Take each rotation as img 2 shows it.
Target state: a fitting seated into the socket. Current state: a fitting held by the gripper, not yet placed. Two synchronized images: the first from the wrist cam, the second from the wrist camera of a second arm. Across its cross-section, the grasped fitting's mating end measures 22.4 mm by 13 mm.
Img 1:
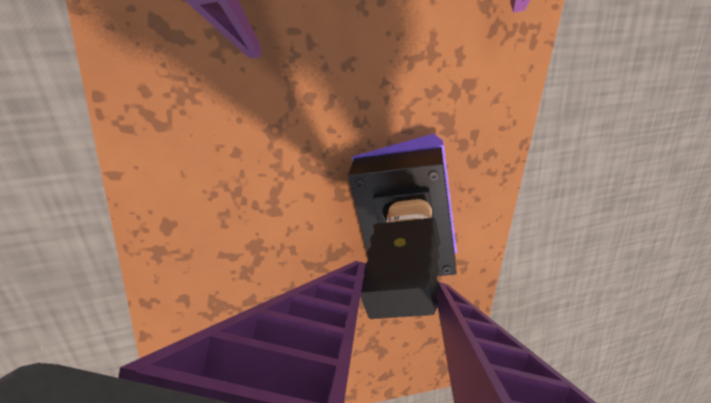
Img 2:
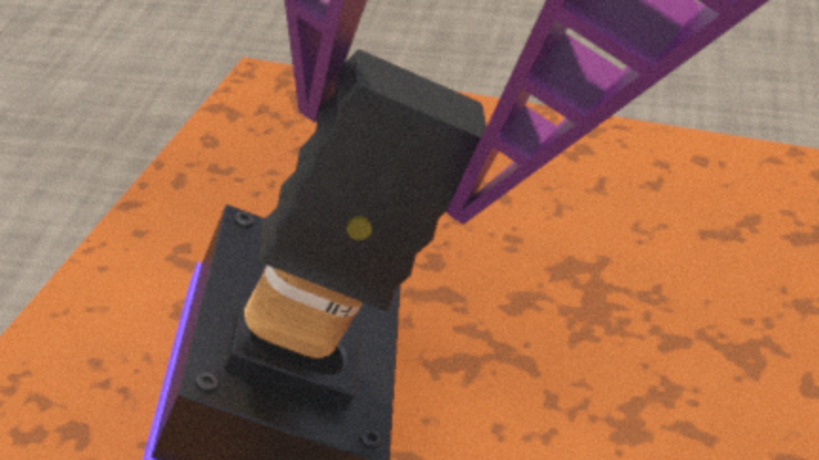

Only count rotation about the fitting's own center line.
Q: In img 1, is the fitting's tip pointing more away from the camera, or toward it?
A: away

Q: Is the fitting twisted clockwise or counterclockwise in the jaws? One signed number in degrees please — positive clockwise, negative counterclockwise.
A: -26
